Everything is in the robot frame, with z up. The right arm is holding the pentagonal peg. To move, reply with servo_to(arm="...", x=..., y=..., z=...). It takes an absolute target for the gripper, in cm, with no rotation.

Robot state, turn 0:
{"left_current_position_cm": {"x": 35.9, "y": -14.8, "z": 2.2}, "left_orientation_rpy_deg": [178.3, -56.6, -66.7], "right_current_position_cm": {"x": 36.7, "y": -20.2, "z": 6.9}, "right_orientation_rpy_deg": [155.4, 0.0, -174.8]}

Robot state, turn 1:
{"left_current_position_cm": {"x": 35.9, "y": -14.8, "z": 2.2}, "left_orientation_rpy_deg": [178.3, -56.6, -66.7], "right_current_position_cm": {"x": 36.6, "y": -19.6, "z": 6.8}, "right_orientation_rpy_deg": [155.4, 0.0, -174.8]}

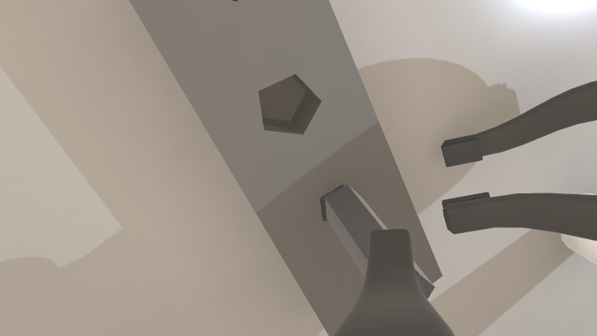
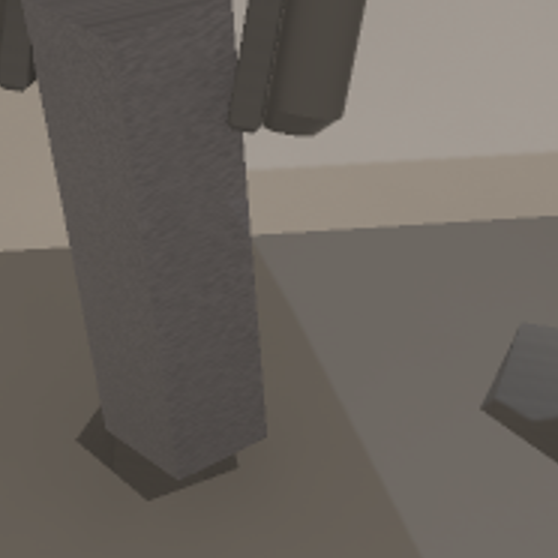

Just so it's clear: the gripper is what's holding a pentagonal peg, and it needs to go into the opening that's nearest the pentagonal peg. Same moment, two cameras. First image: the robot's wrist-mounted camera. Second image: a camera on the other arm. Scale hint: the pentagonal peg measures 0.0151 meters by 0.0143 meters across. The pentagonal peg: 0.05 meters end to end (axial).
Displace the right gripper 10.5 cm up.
servo_to(arm="right", x=36.6, y=-19.6, z=17.3)
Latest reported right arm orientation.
[155.4, 0.0, -174.8]
